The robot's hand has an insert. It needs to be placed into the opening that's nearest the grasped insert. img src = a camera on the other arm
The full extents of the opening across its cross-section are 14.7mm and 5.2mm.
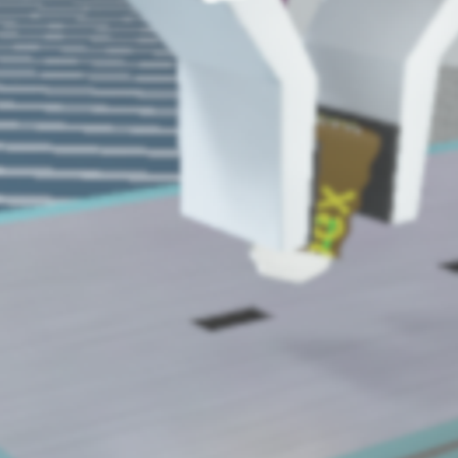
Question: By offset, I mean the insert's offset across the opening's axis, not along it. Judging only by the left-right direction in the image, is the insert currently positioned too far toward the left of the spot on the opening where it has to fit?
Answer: No
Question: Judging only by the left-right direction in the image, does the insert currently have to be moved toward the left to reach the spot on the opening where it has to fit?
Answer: Yes
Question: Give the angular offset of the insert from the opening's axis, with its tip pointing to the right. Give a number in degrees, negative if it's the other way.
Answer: -11
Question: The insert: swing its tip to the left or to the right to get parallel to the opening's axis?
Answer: right
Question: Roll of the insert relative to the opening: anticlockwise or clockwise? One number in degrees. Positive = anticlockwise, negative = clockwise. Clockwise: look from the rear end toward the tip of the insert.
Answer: -28
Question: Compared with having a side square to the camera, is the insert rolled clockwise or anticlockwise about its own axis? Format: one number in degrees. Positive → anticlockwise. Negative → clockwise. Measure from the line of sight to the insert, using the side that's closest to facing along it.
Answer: +21
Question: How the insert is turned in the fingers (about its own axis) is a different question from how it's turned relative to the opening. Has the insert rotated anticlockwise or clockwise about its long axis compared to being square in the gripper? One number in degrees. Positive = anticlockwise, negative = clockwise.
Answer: -29
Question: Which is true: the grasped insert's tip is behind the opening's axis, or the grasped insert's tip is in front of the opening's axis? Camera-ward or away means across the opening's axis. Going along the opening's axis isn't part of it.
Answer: in front
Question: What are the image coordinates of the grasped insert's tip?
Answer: (280, 276)
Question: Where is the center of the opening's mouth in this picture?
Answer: (232, 319)
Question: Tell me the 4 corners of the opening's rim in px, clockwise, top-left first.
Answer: (191, 321), (253, 307), (272, 316), (210, 331)
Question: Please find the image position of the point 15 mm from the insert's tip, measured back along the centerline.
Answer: (308, 191)
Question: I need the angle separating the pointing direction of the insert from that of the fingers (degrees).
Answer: 15
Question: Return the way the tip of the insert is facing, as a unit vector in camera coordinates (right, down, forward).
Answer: [-0.24, 0.92, 0.31]
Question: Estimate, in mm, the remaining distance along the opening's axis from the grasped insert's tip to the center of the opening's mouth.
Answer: 14.0 mm
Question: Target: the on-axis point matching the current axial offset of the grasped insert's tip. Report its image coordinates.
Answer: (239, 245)
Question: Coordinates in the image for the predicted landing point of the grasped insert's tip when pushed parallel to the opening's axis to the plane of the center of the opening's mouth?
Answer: (272, 354)
